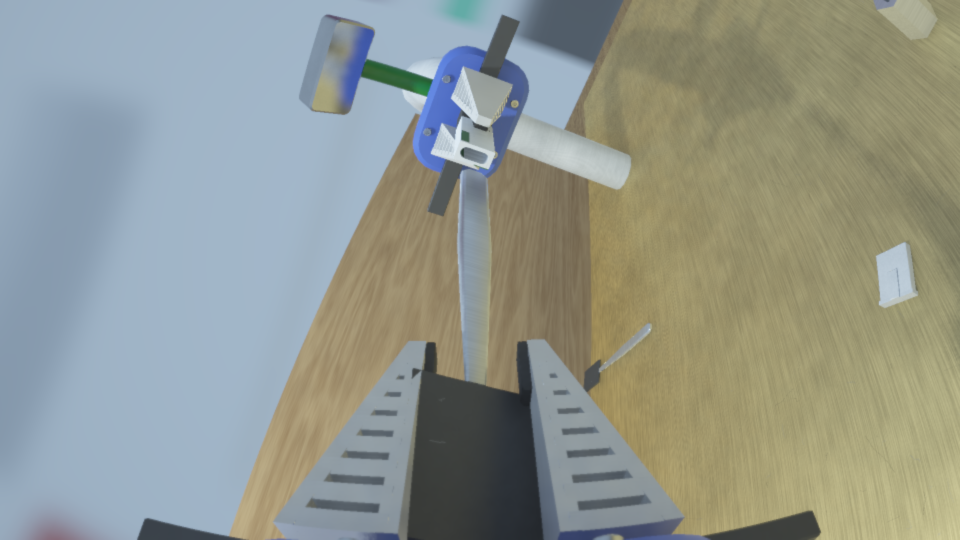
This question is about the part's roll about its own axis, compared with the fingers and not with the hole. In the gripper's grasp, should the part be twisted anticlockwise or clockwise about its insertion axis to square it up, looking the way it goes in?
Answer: Anticlockwise
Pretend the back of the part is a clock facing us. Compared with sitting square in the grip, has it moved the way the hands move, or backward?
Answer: It has moved the way the hands move, 21°.
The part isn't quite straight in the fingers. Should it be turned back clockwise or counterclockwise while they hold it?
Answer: It should be turned back counterclockwise, 21 degrees.
